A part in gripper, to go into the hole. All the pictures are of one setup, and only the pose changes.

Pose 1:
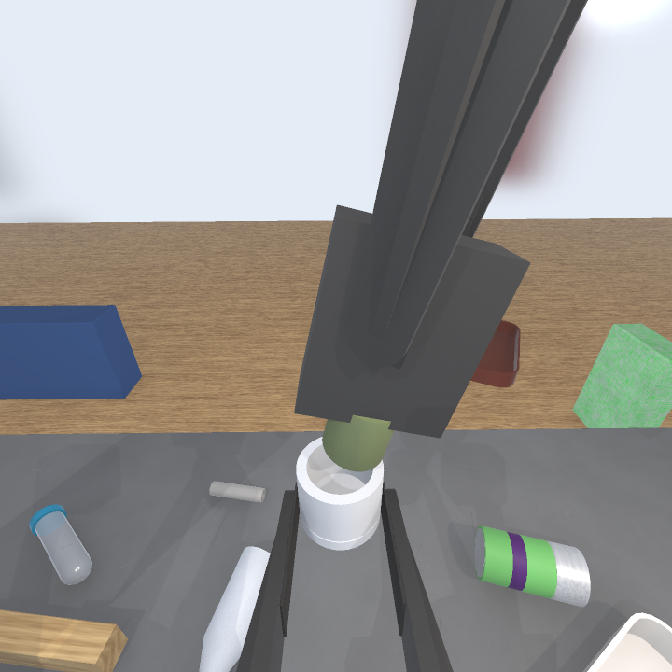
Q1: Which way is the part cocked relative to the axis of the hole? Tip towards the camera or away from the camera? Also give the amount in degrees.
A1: 0°

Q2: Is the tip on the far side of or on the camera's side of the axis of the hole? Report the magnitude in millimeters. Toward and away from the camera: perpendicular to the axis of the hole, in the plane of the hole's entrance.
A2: 0 mm
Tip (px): [352, 446]
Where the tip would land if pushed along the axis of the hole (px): [351, 465]
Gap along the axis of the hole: 9 mm

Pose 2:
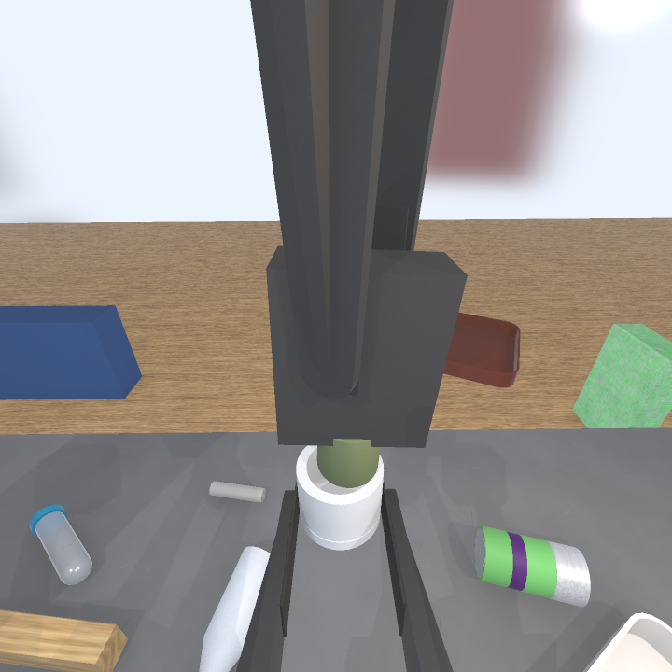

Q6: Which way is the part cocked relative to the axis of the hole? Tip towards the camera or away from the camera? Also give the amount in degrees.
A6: Away, 3°

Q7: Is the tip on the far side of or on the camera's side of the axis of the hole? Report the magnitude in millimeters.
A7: 0 mm
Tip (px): [347, 462]
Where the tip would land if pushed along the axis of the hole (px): [347, 464]
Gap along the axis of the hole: 1 mm

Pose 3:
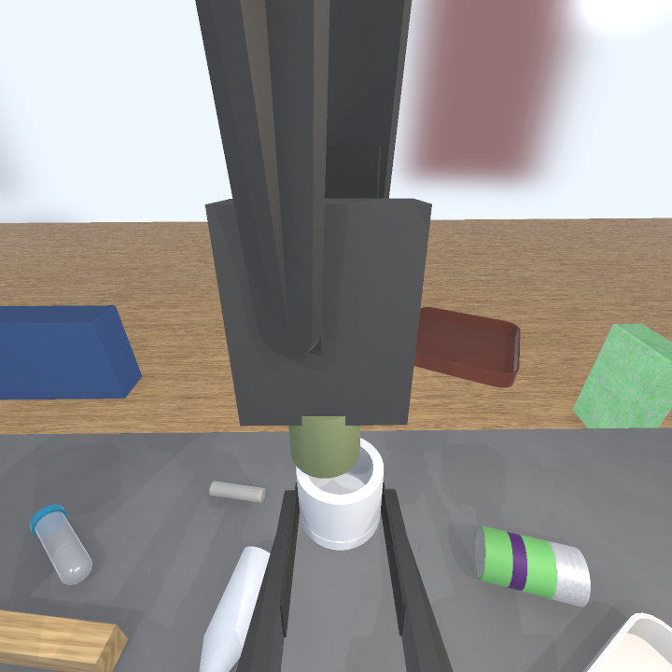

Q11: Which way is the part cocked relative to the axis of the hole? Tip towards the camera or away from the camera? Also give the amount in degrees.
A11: Towards, 2°

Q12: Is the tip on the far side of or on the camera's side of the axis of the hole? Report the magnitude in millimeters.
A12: Camera's side, 7 mm
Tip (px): [325, 452]
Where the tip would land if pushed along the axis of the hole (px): [326, 483]
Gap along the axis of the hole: 14 mm

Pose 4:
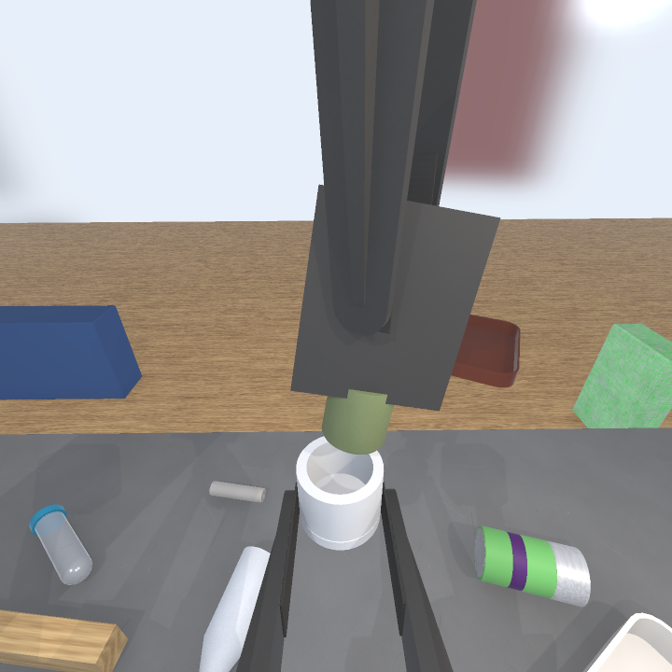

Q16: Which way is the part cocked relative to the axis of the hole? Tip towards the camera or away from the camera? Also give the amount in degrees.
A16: Towards, 8°

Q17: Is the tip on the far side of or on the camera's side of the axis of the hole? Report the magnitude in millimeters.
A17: Far side, 1 mm
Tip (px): [352, 433]
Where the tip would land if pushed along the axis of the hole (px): [352, 464]
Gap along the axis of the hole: 14 mm

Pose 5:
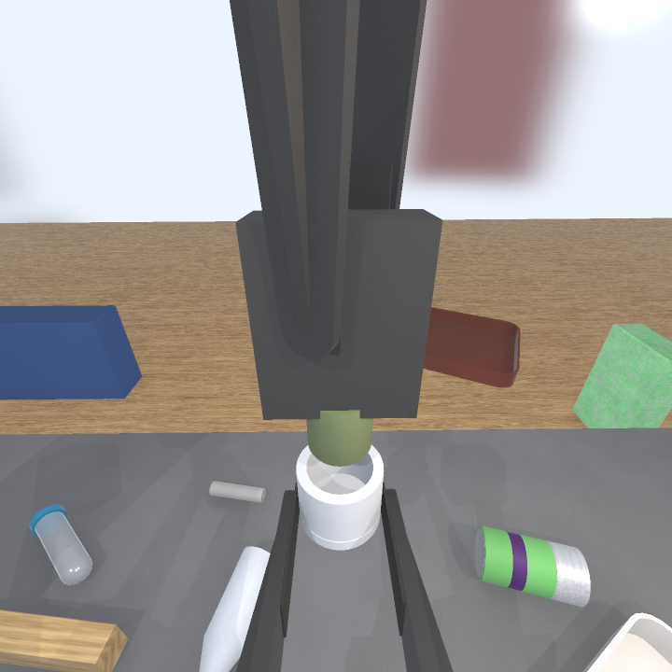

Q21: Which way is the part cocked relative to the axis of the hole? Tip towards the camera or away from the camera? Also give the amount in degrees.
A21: 0°

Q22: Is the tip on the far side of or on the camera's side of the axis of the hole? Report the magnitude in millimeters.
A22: 0 mm
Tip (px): [339, 442]
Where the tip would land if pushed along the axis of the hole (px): [339, 465]
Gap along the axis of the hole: 11 mm

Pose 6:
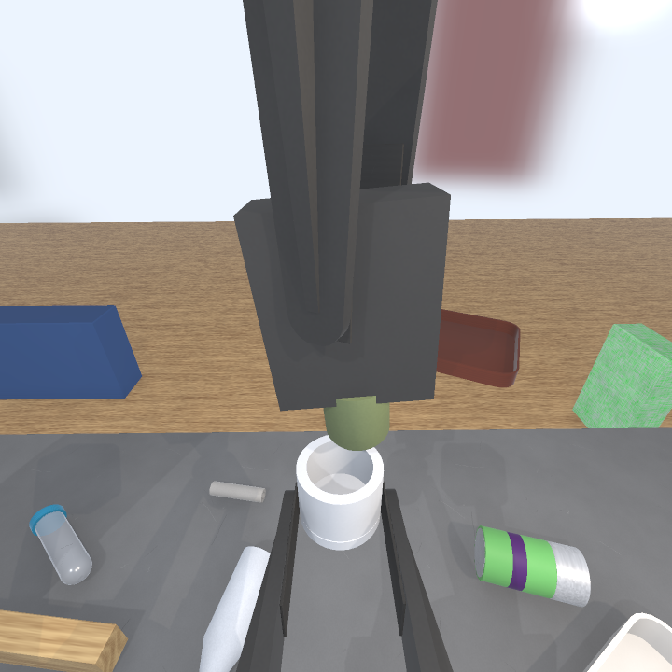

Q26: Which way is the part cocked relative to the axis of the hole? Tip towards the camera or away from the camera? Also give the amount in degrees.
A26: Away, 4°

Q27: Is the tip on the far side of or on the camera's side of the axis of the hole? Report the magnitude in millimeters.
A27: Far side, 3 mm
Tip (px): [357, 426]
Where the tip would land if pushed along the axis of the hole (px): [356, 458]
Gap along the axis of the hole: 15 mm

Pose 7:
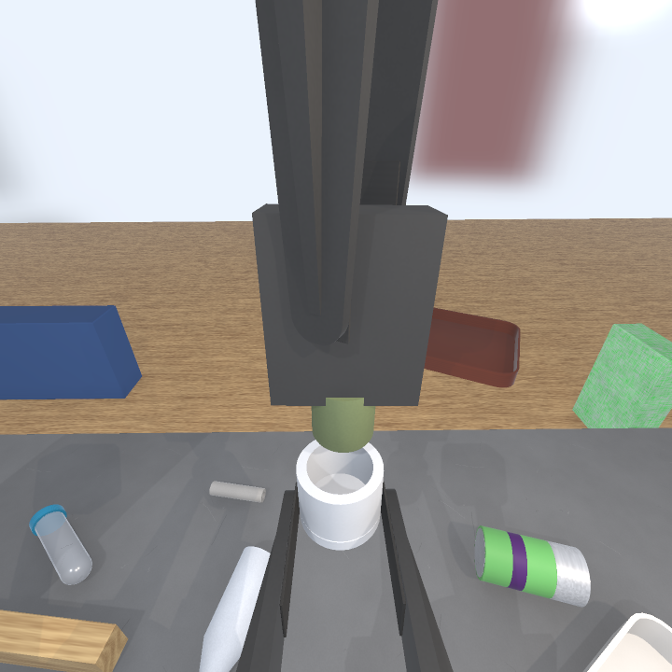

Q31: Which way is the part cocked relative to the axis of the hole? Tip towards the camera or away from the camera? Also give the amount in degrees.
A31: 0°

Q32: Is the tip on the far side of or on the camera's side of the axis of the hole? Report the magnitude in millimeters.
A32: Far side, 5 mm
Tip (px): [342, 430]
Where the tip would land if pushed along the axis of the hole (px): [342, 454]
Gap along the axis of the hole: 11 mm
